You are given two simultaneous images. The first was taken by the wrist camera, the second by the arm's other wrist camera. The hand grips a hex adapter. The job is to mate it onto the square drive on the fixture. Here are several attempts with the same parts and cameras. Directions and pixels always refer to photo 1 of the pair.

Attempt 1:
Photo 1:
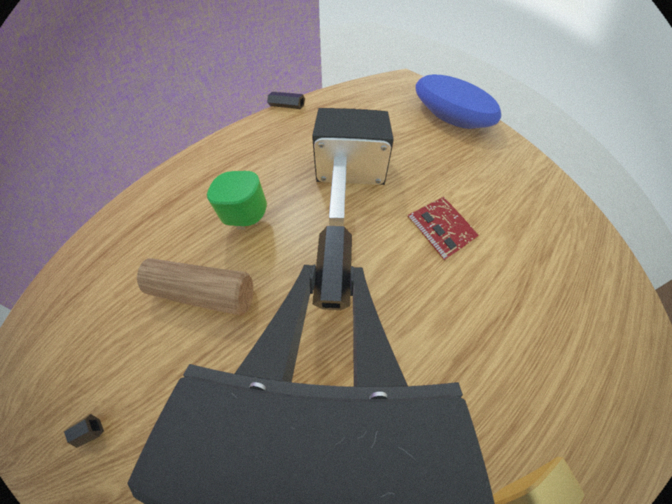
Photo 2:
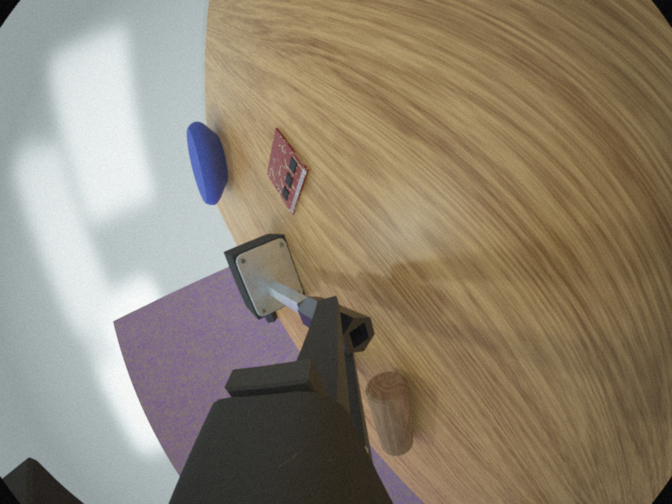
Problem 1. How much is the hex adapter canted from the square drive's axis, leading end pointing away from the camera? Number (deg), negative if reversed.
0
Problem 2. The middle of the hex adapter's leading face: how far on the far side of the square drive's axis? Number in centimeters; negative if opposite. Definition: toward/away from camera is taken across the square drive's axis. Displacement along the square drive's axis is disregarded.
0.00
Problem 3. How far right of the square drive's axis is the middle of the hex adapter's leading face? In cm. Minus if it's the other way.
0.00
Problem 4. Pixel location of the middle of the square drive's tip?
(336, 221)
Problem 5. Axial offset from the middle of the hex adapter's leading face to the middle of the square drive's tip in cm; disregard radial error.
0.91 cm

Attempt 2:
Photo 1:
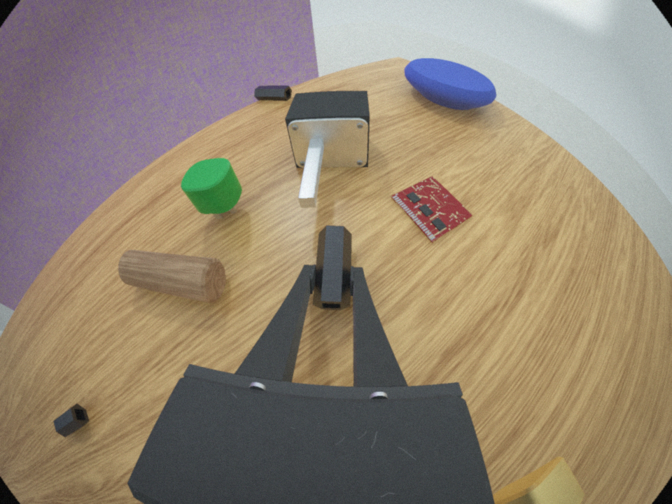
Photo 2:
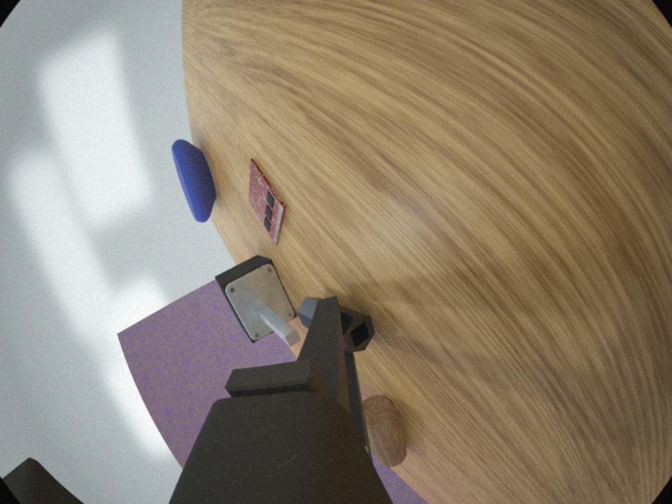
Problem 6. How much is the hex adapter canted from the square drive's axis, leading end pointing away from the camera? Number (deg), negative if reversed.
-1
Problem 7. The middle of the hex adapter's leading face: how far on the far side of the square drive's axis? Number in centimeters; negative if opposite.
+1.24
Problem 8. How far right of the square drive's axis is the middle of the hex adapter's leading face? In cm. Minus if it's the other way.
+1.90
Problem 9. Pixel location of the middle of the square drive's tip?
(307, 202)
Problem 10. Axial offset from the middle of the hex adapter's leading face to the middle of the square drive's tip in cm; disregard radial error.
1.16 cm

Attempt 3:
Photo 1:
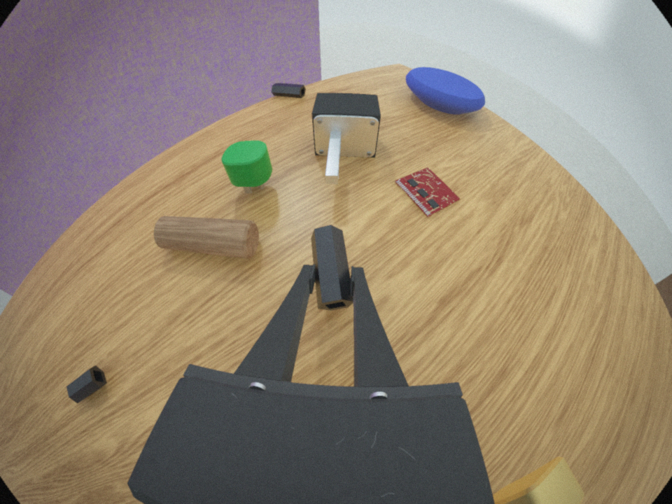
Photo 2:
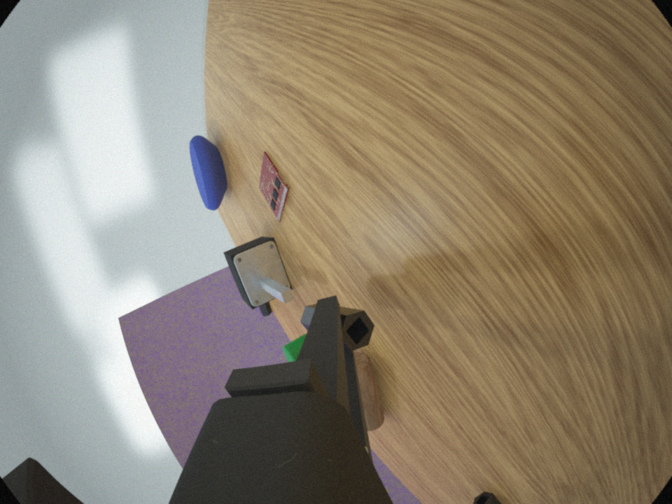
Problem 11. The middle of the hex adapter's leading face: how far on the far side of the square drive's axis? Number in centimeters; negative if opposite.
-0.48
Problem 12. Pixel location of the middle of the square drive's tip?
(331, 179)
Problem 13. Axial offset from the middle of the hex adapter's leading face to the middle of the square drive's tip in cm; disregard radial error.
5.18 cm
